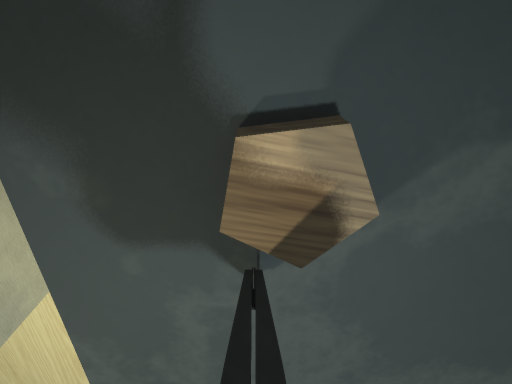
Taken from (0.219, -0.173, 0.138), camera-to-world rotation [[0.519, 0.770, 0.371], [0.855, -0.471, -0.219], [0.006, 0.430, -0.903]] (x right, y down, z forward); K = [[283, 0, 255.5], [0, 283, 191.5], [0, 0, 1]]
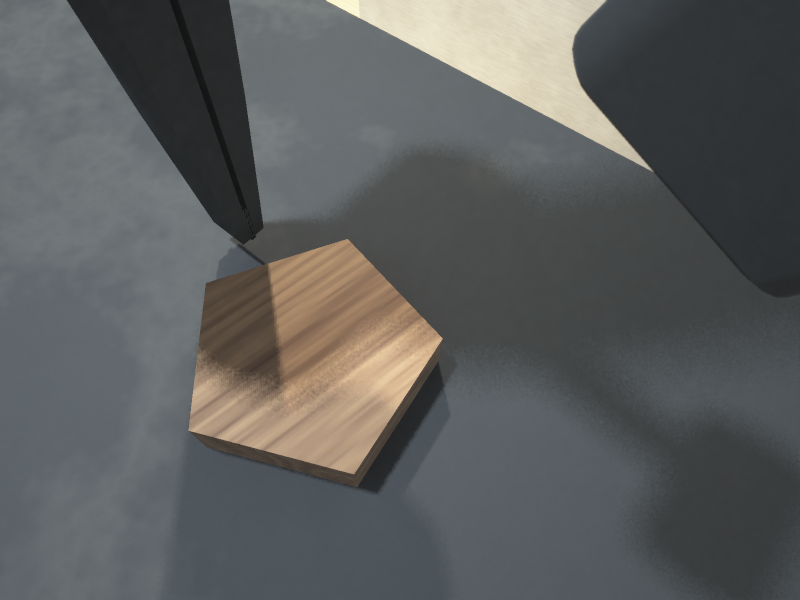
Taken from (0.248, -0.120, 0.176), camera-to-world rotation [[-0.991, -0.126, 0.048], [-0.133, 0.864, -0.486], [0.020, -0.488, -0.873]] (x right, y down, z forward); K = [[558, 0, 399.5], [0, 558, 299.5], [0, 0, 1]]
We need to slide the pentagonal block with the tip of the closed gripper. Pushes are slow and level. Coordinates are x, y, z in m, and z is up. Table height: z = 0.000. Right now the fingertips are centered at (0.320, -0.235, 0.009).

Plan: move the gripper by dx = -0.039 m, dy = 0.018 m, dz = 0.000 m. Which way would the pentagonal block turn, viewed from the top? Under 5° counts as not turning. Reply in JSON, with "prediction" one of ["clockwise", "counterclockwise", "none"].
{"prediction": "clockwise"}
